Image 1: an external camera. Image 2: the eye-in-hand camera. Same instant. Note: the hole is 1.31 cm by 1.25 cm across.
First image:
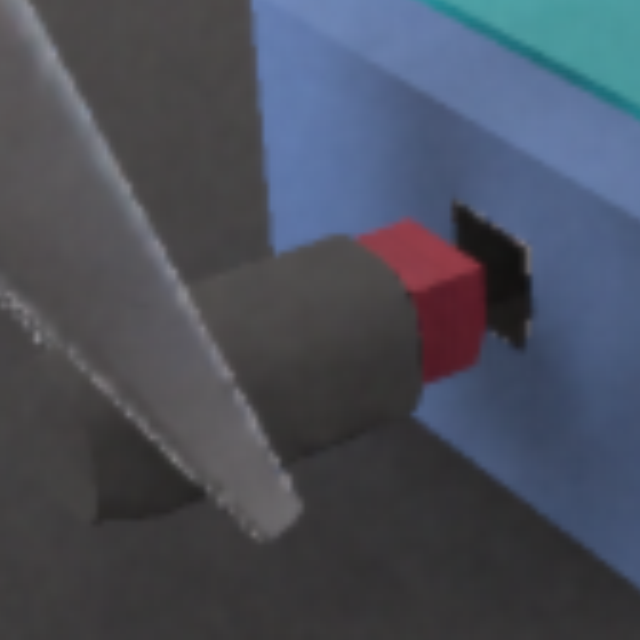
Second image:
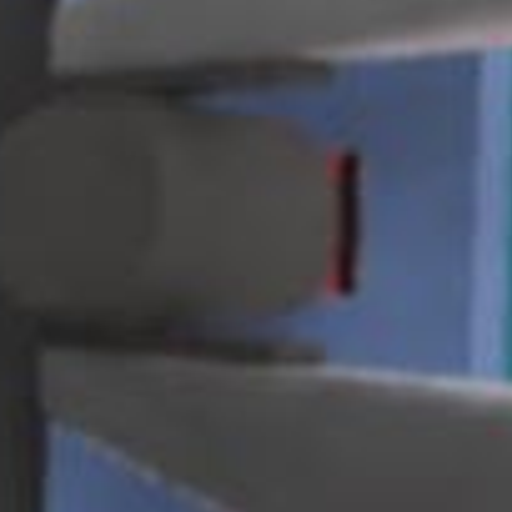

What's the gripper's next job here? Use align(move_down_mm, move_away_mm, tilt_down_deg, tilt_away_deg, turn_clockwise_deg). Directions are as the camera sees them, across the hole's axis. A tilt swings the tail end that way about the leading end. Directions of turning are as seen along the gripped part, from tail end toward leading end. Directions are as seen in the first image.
align(0.0, 0.0, 0, 0, 0)
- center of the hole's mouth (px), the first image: [493, 278]
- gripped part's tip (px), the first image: [450, 294]
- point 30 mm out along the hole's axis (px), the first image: [233, 376]
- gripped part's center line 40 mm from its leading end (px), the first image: [88, 431]
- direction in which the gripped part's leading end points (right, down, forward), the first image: [0.80, -0.29, 0.52]
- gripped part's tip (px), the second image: [273, 221]
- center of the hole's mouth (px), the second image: [292, 223]
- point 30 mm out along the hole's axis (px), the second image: [168, 214]
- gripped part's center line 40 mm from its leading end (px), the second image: [87, 210]
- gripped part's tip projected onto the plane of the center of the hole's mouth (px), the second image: [292, 223]
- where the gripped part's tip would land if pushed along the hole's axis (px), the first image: [493, 278]
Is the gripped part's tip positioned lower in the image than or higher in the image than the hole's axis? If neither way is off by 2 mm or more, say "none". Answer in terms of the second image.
none
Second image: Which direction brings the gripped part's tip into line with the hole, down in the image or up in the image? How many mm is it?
0.0 mm
